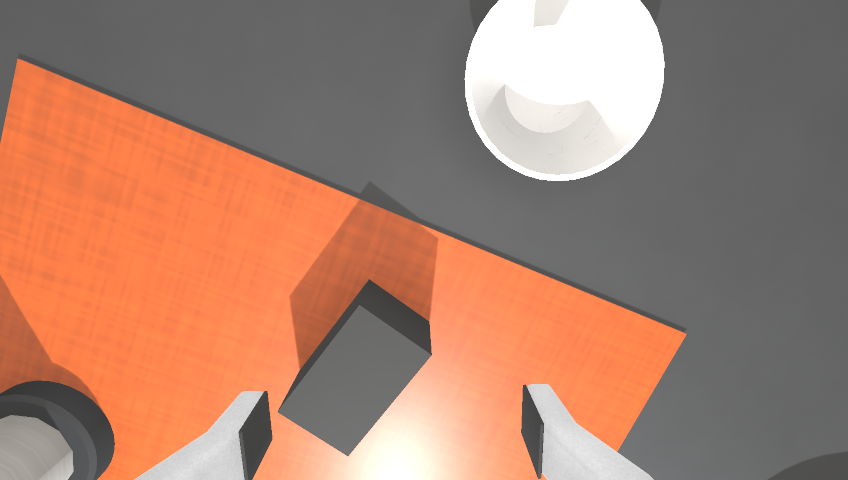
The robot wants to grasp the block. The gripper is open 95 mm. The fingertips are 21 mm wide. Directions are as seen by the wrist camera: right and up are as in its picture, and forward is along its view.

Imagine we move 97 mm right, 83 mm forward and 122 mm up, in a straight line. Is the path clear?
No

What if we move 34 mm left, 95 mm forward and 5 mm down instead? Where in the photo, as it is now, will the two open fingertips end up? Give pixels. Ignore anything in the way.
(272, 356) and (429, 352)
